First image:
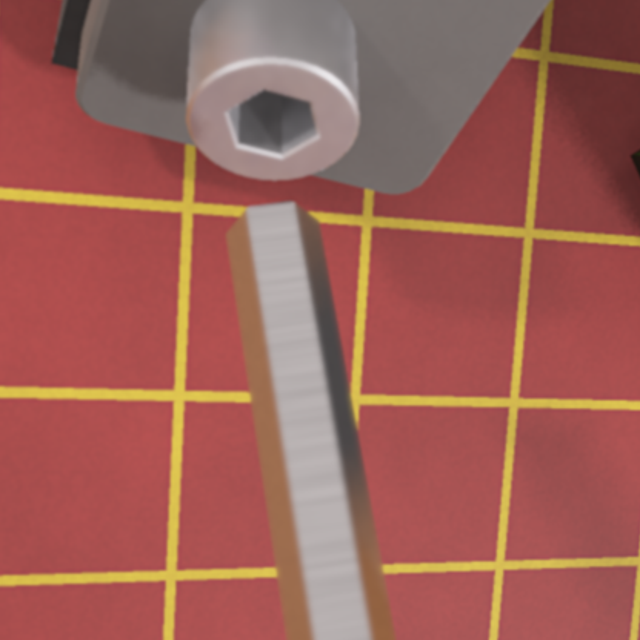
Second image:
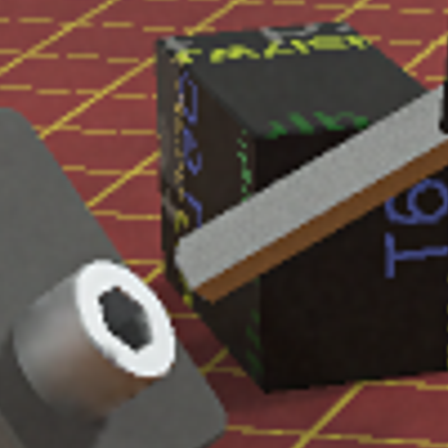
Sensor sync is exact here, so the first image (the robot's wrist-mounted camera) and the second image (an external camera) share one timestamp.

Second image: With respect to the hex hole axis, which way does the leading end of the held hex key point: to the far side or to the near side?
near side

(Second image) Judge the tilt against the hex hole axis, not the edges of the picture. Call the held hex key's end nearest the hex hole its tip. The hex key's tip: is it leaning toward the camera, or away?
toward

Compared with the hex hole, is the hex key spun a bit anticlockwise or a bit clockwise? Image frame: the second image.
anticlockwise

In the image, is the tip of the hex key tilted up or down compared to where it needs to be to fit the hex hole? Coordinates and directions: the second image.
up

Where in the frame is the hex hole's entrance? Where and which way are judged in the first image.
x=273, y=125

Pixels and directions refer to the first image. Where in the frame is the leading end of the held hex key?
x=271, y=222

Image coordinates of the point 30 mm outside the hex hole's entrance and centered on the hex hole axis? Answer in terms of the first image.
x=272, y=372

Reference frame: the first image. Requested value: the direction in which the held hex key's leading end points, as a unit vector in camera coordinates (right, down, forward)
[-0.17, -0.92, 0.35]

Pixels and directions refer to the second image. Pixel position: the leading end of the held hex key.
x=192, y=272

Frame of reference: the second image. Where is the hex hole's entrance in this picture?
x=126, y=318

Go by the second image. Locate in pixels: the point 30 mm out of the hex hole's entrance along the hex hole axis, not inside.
x=284, y=204

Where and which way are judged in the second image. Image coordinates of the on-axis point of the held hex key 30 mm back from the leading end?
x=380, y=162

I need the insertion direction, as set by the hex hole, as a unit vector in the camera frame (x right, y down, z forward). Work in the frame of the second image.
[-0.73, 0.52, 0.44]

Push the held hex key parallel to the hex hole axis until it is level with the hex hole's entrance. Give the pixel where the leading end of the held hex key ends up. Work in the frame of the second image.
x=127, y=320

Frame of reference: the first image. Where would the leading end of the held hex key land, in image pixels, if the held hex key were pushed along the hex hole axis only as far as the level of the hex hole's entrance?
x=272, y=126

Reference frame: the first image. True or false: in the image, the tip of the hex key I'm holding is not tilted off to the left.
False

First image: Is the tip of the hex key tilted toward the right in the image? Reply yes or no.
no
